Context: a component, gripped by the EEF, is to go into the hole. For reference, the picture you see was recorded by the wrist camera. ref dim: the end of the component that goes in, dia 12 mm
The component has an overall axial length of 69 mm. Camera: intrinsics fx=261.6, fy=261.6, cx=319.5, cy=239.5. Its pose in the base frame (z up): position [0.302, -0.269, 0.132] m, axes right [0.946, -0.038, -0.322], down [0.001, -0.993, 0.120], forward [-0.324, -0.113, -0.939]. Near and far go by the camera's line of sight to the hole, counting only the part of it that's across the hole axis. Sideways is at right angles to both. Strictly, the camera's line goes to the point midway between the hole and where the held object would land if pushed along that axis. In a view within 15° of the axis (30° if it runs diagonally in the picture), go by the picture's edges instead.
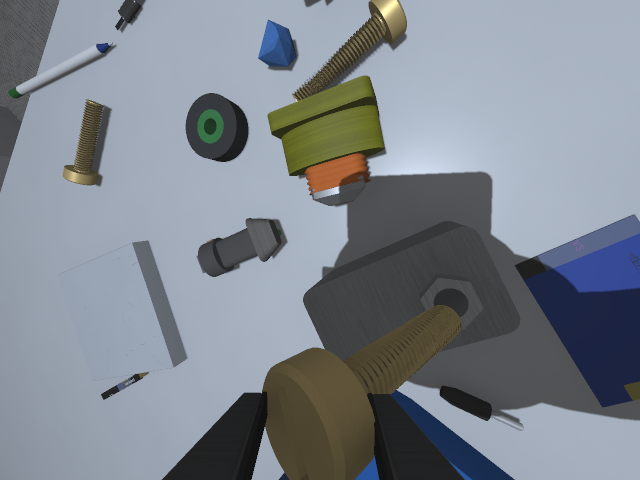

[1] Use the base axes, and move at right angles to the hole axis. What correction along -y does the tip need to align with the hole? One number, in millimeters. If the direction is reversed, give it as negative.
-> -1.4
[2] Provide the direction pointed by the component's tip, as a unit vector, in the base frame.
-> [0.46, -0.03, -0.89]
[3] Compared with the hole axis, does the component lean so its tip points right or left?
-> Right
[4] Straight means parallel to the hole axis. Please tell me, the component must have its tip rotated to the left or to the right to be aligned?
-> To the left.
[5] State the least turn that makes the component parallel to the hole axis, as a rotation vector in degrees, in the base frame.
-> [2, 27, 0]
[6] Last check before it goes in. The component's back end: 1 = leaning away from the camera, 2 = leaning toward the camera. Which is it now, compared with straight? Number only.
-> 2
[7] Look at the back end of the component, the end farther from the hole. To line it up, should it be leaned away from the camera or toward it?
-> Away
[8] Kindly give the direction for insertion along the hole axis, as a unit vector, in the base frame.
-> [0.00, 0.00, -1.00]
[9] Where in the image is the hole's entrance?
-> [450, 303]
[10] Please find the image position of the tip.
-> [444, 320]
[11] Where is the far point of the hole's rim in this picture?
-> [456, 318]
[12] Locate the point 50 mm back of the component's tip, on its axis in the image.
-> [357, 384]
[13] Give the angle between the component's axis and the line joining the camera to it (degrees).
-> 29 degrees
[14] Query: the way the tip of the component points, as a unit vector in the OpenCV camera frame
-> [0.72, -0.07, 0.69]
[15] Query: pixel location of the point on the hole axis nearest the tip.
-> [456, 318]
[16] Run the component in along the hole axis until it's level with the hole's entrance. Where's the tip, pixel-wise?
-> [439, 306]
